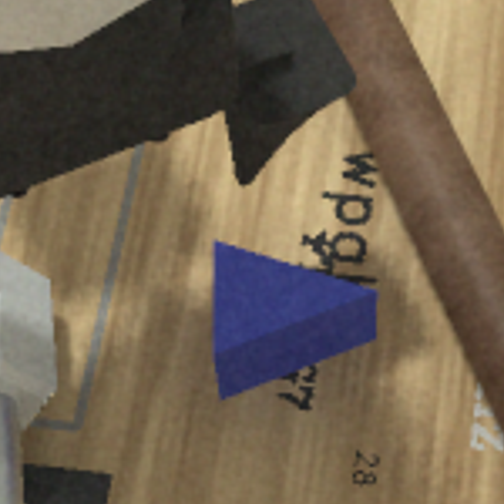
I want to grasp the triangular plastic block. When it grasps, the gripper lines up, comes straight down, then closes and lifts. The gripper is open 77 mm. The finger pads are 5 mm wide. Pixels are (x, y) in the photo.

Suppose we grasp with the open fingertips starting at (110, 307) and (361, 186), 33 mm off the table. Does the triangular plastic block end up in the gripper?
No
